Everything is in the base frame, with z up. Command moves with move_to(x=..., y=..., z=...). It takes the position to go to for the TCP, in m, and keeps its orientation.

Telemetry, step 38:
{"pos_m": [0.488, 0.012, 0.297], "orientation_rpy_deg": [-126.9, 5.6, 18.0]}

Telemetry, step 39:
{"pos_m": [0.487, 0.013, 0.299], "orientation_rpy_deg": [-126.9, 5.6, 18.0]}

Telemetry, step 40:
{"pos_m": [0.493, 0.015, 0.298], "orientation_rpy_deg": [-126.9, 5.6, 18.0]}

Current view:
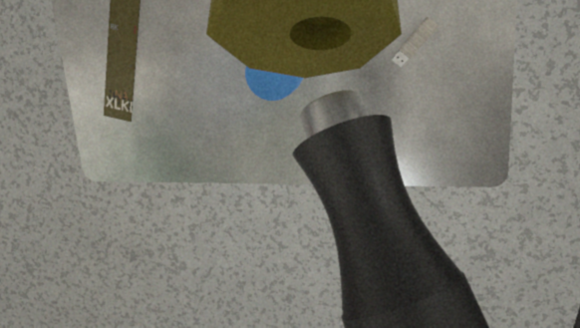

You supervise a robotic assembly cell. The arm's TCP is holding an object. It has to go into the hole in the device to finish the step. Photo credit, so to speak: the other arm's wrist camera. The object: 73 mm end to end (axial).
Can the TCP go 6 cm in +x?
move_to(x=0.553, y=0.015, z=0.298)

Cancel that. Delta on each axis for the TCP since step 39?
[0.006, 0.002, -0.001]

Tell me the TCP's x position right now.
0.493
